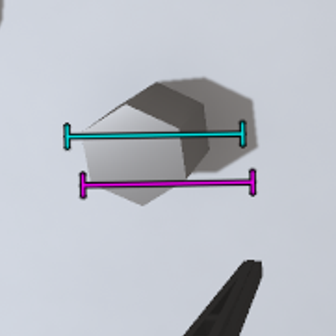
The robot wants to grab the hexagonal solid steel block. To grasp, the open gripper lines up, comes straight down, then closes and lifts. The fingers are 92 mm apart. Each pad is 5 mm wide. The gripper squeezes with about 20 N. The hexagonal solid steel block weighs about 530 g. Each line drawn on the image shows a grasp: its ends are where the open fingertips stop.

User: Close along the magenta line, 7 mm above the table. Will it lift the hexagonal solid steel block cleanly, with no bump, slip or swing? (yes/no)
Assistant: no
